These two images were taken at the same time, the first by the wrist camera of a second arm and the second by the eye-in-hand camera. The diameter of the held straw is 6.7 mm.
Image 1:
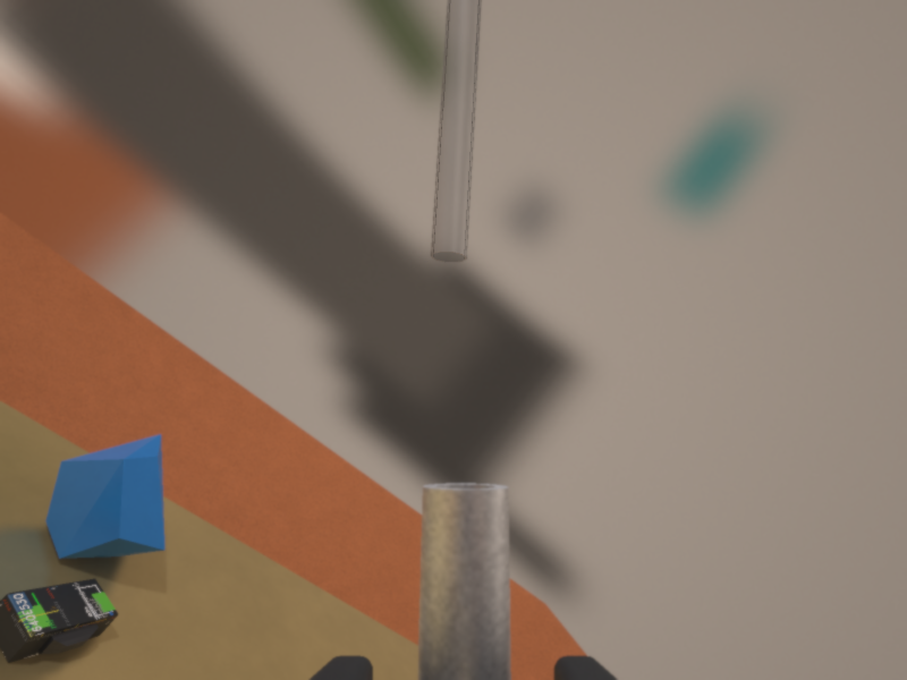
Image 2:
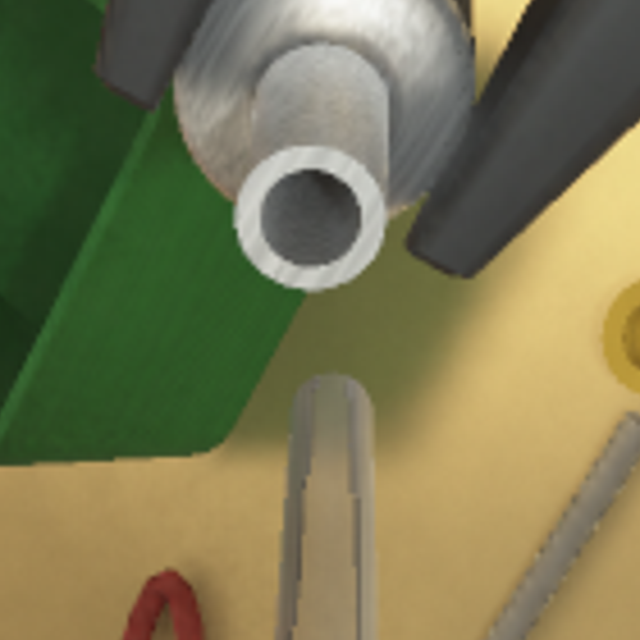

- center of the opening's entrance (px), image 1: [465, 486]
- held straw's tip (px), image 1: [448, 257]
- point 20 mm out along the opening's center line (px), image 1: [466, 367]
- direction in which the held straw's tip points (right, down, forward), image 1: [-0.06, 0.99, -0.09]
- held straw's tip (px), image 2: [331, 412]
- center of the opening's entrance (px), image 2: [310, 218]
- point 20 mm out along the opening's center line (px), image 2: [302, 300]
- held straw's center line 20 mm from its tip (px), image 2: [329, 490]
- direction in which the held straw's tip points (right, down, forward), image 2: [0.04, -0.43, 0.90]
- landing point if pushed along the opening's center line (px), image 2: [344, 231]
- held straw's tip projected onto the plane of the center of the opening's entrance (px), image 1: [444, 486]
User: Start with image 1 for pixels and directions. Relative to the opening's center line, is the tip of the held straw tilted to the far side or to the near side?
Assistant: far side
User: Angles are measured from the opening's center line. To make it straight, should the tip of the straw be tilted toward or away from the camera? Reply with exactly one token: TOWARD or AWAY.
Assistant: TOWARD
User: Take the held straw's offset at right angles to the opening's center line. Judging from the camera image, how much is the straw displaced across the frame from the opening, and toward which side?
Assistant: 3.4 mm toward the left
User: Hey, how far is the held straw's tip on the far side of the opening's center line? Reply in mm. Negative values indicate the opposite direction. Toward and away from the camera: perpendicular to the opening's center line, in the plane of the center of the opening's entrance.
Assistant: -0.4
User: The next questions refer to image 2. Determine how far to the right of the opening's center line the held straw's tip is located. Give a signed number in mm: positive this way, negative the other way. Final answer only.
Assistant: 3.3
